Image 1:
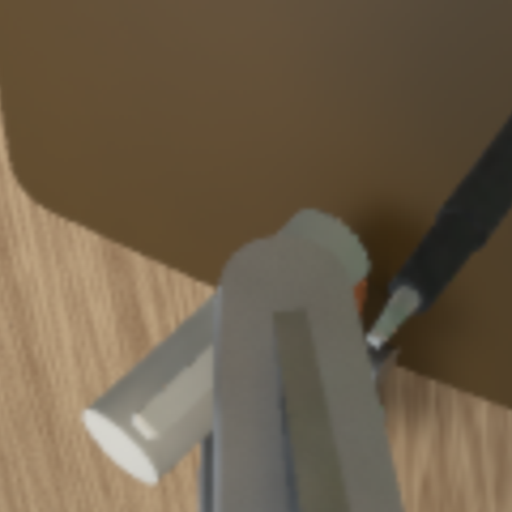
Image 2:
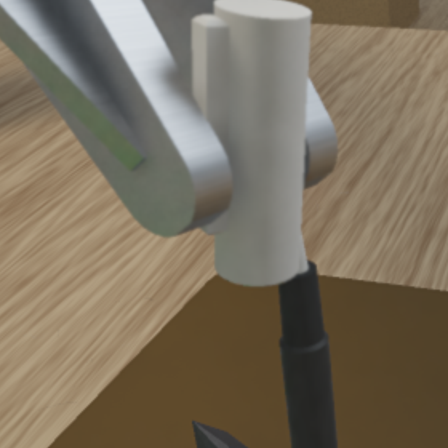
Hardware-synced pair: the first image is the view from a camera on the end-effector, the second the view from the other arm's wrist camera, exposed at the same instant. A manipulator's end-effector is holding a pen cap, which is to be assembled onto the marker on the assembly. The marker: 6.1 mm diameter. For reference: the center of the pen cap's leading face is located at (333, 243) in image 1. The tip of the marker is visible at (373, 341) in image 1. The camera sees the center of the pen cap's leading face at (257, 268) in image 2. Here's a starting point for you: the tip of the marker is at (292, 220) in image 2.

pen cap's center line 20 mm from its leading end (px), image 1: (202, 371)
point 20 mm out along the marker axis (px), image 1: (268, 467)
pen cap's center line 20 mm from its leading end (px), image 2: (261, 109)
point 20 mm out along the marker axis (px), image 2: (278, 79)
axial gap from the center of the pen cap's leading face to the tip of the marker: 2 mm
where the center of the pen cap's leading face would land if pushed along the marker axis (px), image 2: (259, 280)
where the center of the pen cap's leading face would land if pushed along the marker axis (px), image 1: (342, 232)
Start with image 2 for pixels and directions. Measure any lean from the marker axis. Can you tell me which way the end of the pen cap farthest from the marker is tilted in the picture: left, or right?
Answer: Right
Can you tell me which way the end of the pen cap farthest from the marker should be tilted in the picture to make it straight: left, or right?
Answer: Left
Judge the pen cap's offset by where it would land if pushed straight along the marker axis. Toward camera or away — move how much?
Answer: 16 mm away from the camera.
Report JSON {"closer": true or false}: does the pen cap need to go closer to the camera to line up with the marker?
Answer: {"closer": false}
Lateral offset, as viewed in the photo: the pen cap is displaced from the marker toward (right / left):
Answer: Left
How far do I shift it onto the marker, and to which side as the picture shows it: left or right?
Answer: 5 mm to the right
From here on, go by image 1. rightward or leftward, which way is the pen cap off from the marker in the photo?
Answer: leftward
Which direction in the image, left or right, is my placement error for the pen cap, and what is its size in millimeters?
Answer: Left, 10 mm
